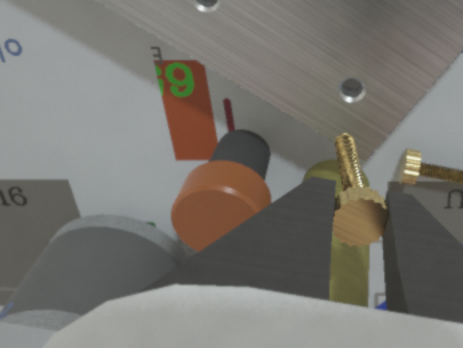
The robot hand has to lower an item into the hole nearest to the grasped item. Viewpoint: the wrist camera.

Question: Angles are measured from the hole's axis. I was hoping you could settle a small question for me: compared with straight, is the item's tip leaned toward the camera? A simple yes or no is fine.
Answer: No
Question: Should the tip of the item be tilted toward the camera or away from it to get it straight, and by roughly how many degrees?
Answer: Toward the camera, 5.0°
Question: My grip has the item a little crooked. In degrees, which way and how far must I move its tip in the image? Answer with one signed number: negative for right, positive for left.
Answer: -8.6°
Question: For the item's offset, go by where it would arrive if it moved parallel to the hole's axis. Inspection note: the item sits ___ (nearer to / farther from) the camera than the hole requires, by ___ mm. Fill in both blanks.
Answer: Farther from, 3 mm
